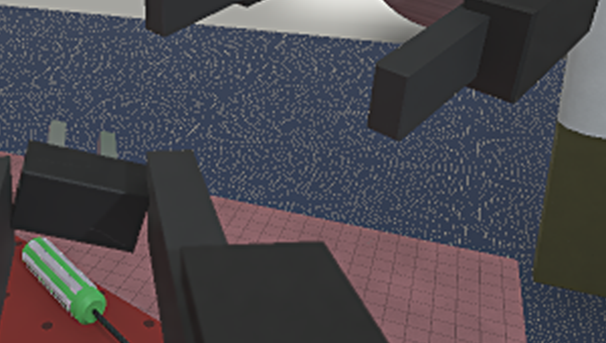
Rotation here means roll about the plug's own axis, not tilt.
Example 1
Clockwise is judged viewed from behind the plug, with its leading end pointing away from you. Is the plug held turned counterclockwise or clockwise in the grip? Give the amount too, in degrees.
16° clockwise

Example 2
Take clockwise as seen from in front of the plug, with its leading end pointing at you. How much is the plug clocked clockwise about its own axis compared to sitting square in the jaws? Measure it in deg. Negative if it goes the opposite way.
-16

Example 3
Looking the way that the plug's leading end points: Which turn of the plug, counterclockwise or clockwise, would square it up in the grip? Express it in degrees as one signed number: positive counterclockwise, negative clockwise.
16

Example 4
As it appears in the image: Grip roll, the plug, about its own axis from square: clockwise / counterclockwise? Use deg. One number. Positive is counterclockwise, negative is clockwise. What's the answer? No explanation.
-16
